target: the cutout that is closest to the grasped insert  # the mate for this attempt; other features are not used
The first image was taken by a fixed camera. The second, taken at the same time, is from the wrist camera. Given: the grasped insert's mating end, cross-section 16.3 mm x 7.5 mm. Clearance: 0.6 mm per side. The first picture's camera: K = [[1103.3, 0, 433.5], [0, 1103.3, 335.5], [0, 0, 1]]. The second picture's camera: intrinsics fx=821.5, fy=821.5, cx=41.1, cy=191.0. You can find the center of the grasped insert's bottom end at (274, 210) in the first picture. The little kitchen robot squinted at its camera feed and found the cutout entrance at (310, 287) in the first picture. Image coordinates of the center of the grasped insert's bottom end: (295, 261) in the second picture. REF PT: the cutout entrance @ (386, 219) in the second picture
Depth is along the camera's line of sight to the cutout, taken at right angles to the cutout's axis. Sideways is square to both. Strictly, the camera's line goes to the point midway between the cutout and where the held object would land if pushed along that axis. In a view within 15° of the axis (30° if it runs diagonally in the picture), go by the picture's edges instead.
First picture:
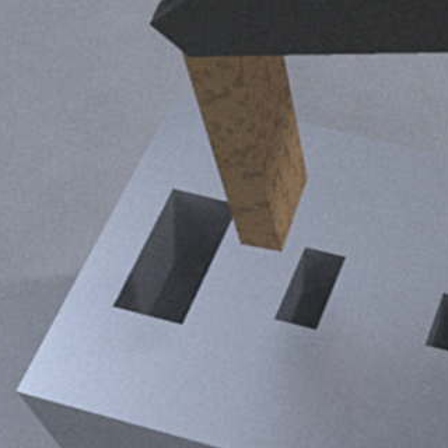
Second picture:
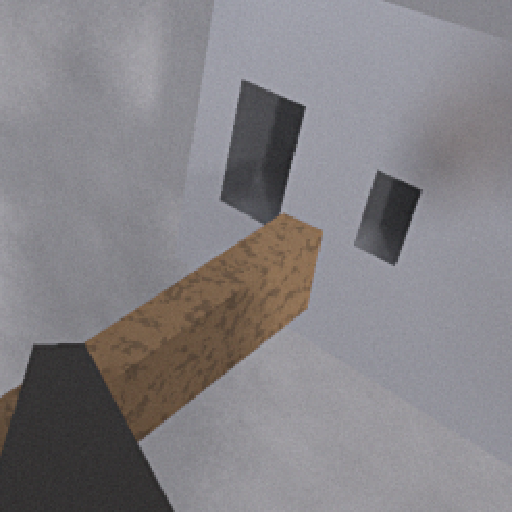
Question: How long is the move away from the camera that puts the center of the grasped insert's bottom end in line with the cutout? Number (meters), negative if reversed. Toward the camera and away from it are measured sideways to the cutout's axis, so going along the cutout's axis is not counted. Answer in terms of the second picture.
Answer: -0.0018
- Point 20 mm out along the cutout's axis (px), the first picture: (297, 229)
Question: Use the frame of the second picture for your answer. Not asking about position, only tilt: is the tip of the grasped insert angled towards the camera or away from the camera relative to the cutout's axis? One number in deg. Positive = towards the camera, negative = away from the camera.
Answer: 0.0
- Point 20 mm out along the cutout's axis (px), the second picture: (328, 262)
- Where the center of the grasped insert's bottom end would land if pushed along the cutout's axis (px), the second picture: (367, 209)
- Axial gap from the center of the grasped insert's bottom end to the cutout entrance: 0.0241 m
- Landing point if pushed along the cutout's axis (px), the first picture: (292, 282)
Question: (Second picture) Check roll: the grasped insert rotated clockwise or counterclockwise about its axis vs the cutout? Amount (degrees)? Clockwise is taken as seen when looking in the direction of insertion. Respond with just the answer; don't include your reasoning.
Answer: Counterclockwise, 3.9°
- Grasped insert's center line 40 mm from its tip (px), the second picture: (140, 373)
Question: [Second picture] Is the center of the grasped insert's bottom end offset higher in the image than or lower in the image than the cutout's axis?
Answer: Higher
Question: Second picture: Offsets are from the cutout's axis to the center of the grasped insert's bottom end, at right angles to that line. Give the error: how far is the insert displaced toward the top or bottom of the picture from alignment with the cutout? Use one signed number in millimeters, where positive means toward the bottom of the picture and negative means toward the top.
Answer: -3.4 mm
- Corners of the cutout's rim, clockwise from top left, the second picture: (377, 169), (422, 190), (395, 267), (353, 245)
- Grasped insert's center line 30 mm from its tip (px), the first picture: (246, 96)
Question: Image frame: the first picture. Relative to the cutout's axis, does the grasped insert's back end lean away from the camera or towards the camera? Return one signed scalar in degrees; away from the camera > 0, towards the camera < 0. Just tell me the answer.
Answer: 0.0
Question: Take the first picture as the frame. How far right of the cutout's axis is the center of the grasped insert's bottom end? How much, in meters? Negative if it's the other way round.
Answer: -0.0033
